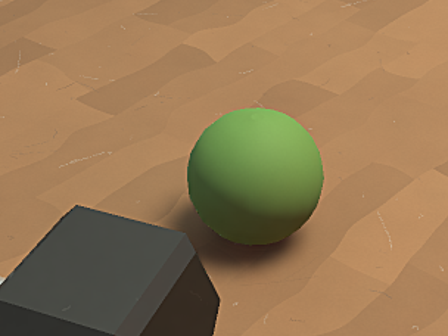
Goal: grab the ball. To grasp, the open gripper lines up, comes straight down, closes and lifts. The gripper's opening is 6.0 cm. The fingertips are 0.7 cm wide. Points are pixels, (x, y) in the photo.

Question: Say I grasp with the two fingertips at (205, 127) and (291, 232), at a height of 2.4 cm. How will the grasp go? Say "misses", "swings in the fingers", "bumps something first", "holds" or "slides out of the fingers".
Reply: holds
